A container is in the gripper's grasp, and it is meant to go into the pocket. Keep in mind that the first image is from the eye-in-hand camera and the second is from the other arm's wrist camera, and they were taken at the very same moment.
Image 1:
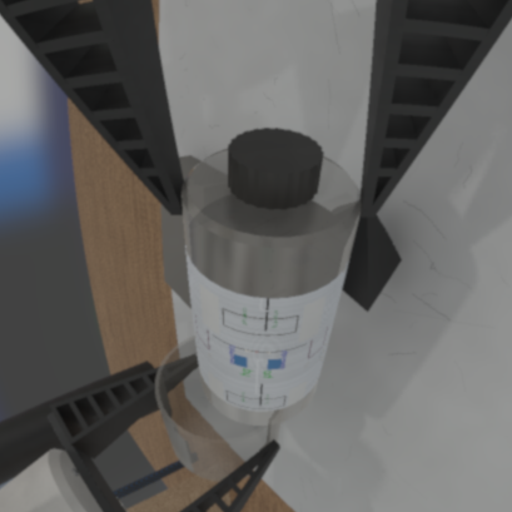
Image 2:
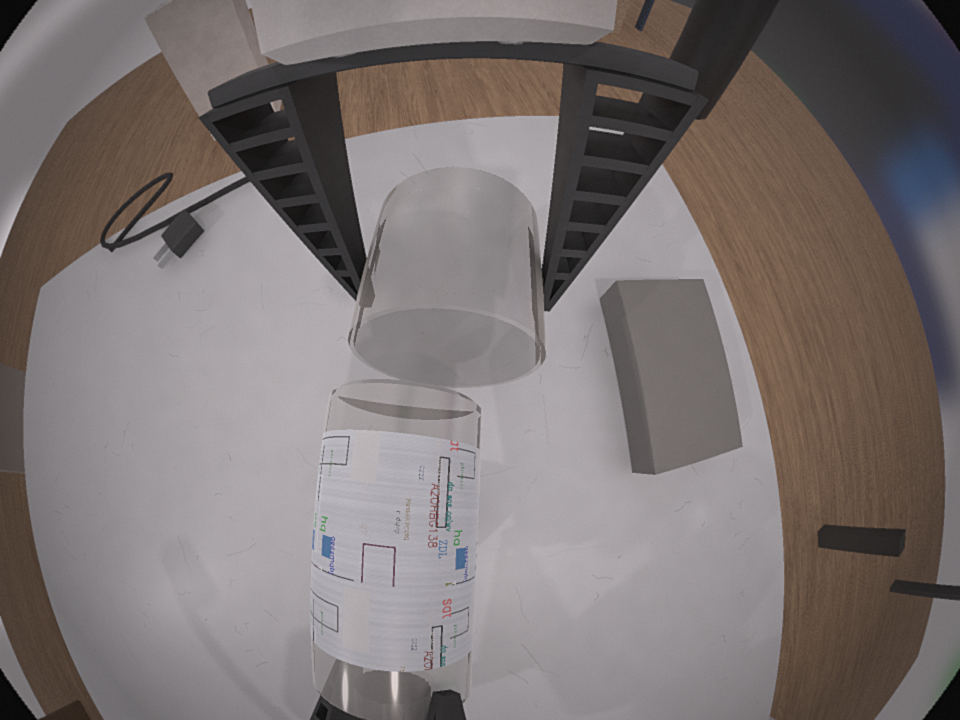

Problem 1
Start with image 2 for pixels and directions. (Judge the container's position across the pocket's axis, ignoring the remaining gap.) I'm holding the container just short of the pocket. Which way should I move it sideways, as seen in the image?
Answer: Right.

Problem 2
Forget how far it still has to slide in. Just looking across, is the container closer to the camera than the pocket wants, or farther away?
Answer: farther away
